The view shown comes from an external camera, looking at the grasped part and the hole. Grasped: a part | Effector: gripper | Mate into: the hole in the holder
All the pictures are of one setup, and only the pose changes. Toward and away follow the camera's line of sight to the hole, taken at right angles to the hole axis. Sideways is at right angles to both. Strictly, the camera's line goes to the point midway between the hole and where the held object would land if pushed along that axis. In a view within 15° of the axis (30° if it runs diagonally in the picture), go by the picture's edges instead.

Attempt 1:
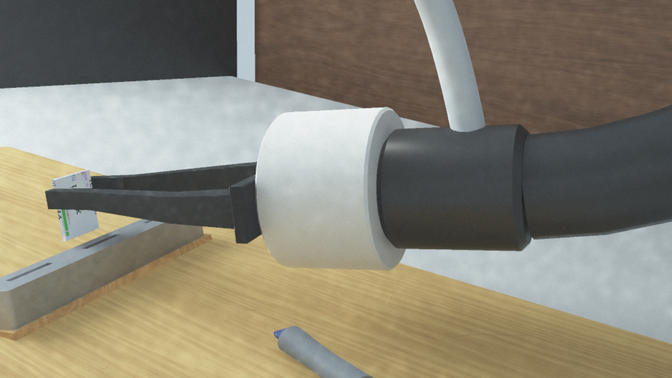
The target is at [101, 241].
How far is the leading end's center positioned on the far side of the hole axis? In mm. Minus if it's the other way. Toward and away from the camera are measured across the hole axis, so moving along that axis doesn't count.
9

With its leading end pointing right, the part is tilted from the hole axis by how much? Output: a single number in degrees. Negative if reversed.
0

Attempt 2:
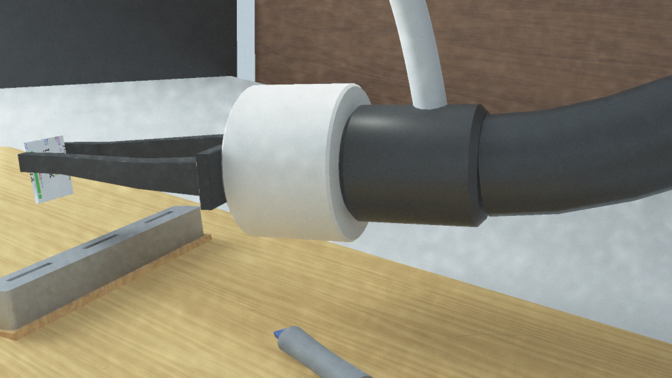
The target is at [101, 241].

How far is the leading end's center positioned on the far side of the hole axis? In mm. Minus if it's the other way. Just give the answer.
23

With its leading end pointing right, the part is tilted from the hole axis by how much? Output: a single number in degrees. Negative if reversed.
1

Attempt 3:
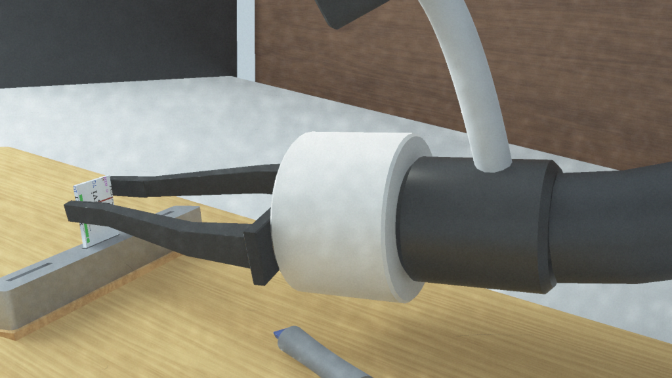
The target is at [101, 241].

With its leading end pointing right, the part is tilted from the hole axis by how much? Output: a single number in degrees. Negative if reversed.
0

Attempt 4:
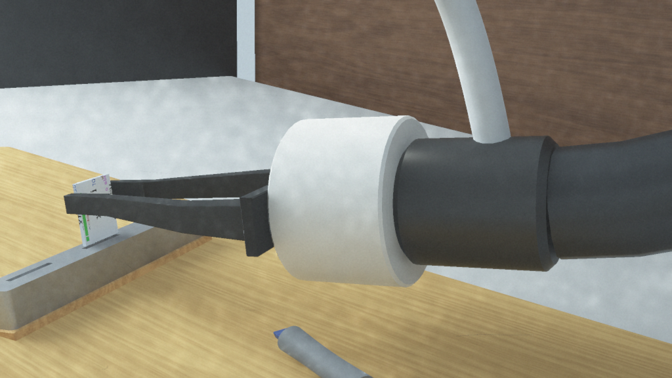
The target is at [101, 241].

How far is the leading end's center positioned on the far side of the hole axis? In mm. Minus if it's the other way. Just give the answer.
0

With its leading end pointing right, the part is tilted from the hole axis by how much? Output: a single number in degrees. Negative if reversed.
0

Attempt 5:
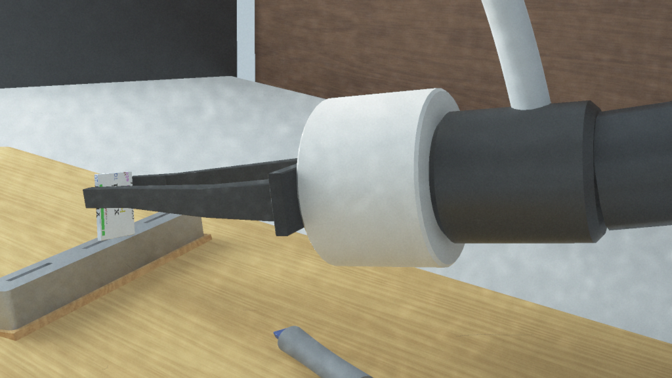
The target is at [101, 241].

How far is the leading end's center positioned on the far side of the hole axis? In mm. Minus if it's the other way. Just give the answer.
-17

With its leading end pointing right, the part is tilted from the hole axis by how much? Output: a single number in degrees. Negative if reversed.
-6

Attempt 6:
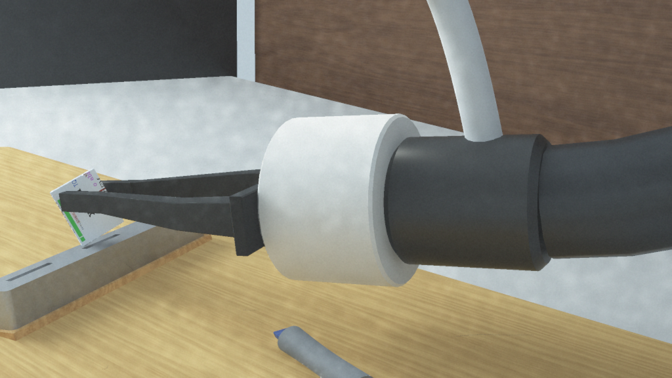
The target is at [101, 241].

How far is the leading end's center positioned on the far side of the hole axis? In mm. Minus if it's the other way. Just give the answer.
-1

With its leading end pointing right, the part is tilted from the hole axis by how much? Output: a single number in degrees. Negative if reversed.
19
